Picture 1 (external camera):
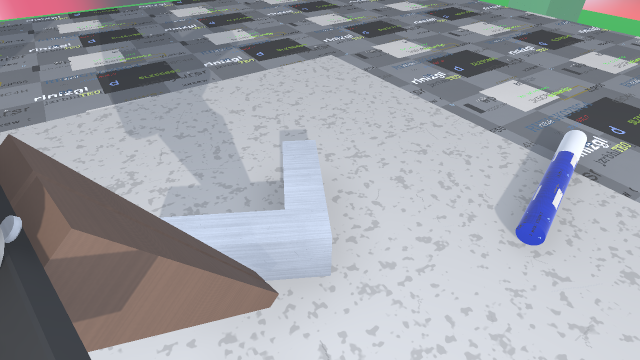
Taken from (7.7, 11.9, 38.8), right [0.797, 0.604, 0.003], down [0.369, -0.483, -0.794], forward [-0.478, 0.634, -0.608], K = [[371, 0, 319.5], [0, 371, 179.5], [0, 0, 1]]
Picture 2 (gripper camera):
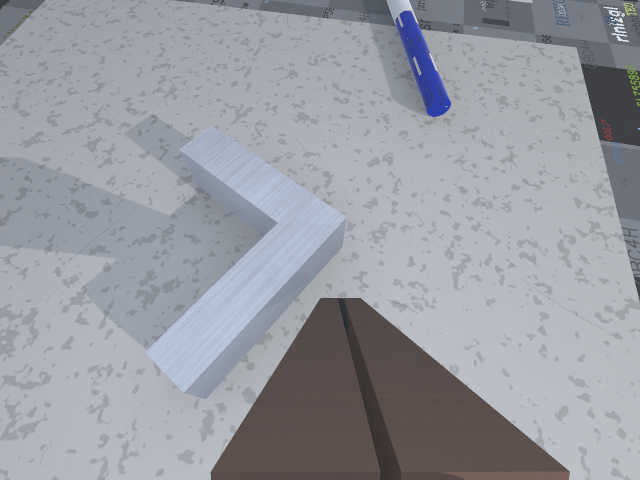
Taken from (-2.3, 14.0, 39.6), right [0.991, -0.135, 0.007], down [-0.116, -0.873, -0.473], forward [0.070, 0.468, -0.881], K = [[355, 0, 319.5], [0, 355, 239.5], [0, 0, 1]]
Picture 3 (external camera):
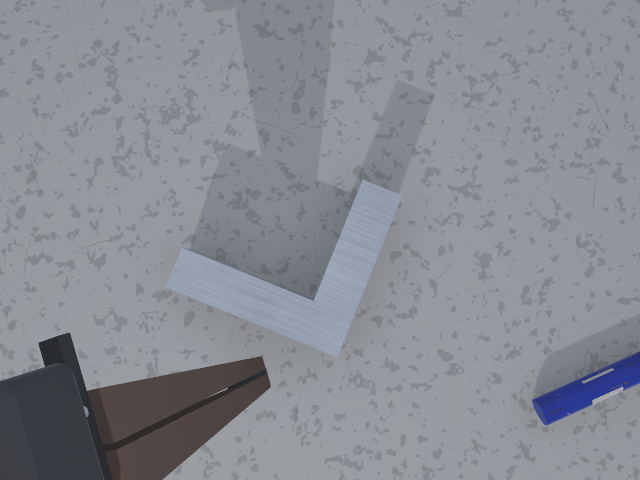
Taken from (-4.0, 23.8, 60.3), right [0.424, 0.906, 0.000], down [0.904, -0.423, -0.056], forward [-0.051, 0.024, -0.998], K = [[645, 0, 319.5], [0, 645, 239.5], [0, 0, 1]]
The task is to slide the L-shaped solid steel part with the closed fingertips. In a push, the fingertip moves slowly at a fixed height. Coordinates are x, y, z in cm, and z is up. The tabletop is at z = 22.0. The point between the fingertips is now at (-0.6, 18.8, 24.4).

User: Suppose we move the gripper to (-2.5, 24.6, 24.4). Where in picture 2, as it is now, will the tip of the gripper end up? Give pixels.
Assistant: (286, 200)

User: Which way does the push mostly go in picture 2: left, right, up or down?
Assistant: up

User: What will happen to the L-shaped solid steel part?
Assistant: It slides, and turns counterclockwise by about 25° (seen from above).
